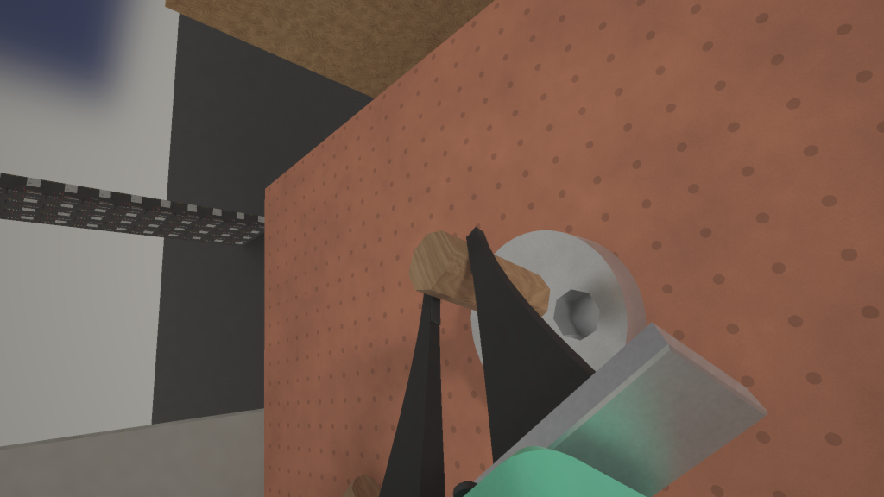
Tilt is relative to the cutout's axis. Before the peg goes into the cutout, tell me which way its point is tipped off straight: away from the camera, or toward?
Toward
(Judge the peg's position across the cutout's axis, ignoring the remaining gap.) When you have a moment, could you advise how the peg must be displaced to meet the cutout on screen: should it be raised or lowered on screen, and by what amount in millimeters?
Lowered, 6.5 mm
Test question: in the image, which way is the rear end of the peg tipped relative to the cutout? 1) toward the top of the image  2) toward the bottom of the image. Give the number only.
1
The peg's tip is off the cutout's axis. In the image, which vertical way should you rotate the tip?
Up
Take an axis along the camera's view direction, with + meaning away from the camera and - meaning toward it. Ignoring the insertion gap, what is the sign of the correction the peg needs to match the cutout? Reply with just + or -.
-
